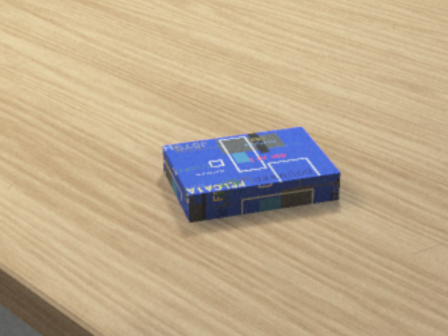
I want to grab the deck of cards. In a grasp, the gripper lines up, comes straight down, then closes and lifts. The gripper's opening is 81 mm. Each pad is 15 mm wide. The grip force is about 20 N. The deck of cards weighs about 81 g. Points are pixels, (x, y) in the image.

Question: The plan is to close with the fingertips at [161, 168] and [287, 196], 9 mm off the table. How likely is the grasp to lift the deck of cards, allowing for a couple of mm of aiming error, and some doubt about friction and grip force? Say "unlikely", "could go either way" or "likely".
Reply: unlikely
